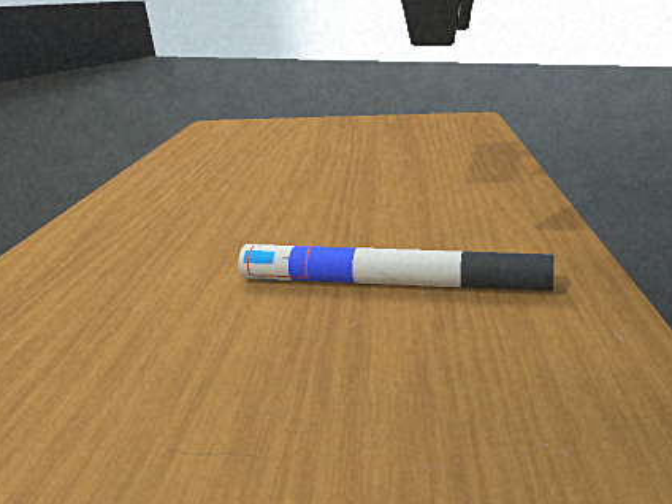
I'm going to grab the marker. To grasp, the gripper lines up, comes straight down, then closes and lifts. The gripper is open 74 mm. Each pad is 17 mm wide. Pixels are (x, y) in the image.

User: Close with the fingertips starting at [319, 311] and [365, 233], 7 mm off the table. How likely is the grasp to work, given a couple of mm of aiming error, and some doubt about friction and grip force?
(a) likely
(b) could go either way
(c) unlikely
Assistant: a
